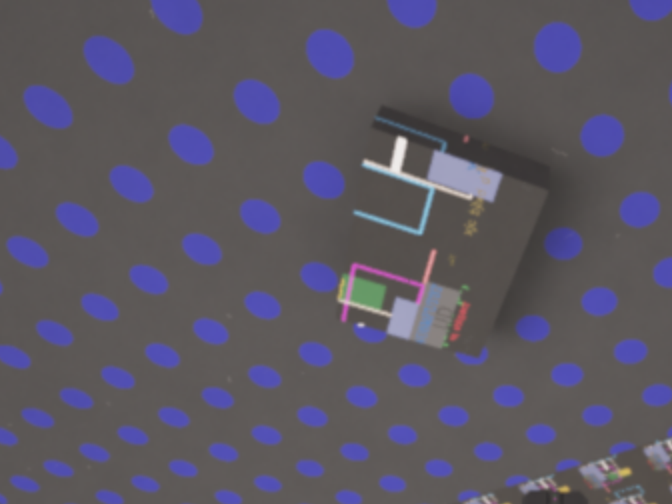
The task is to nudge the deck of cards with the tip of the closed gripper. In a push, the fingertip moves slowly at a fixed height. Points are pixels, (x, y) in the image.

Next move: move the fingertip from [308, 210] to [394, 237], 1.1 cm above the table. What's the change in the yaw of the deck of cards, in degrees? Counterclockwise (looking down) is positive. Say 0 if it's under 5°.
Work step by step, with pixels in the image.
In the image, it goes mostly right.
The center of mass is at [436, 247].
The push's line passes through the center of mass.
Pushing right, through the center of mass, slides it with almost no turn.
Answer: 0
